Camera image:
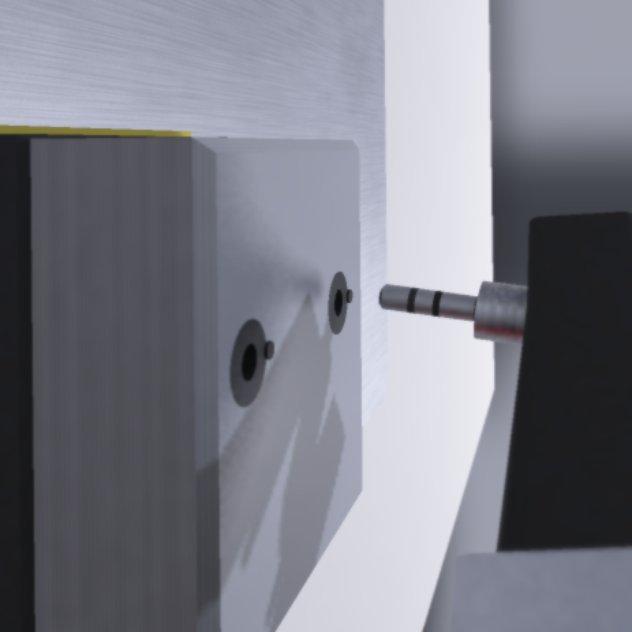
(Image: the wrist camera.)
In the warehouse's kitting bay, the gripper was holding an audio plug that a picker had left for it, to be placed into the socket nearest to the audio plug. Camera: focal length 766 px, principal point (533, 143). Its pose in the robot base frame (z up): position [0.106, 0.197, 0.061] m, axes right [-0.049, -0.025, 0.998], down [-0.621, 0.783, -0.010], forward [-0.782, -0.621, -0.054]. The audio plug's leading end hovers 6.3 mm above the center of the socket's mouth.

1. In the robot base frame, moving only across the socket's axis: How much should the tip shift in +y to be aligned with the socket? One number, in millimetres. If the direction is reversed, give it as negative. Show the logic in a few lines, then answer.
Move down in the image ≈ 0.9 mm, along [-0.45, 0.89, 0.00]
Move away from the camera ≈ 0.9 mm, along [-0.89, -0.45, 0.00]
y: 0.9 × 0.89 + 0.9 × -0.45 = 0.4 mm
Answer: 0.4
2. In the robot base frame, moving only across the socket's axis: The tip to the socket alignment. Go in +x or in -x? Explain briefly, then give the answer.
Move down in the image ≈ 0.9 mm, along [-0.45, 0.89, 0.00]
Move away from the camera ≈ 0.9 mm, along [-0.89, -0.45, 0.00]
x: 0.9 × -0.45 + 0.9 × -0.89 = -1.2 mm
Answer: -x
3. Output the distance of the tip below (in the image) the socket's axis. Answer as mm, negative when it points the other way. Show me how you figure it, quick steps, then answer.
Tip at (381, 295), socket at (338, 302)
Gap along the axis ≈ 6.3 mm
Pushed straight in, it lands at (336, 295)
Its miss has a component of 6.8 px up in the image
Scale that way ≈ 7.24 px/mm
Offset = 6.8 / 7.24 = 0.9 mm
Answer: -0.9
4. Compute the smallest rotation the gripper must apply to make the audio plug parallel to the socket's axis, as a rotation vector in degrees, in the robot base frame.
[7, 3, 0]
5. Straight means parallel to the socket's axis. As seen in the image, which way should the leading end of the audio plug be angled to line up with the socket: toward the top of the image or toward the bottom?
bottom
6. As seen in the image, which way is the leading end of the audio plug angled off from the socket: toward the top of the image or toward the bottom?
top
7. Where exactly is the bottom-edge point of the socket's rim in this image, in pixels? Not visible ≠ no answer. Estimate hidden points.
(337, 316)
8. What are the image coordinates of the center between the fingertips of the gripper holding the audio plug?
(585, 290)
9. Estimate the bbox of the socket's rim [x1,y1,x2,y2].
[334, 289, 342, 316]
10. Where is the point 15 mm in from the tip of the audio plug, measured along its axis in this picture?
(486, 310)
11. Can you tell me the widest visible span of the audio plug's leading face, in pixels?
18 px
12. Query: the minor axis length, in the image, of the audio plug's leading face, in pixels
4 px
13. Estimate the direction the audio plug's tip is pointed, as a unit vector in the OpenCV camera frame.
[-0.99, -0.12, 0.09]
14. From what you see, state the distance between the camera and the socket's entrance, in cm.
11.4 cm
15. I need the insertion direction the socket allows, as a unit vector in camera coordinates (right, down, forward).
[-1.00, 0.01, 0.05]
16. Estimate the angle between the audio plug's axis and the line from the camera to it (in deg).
75°
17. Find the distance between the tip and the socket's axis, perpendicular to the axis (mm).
1.3 mm
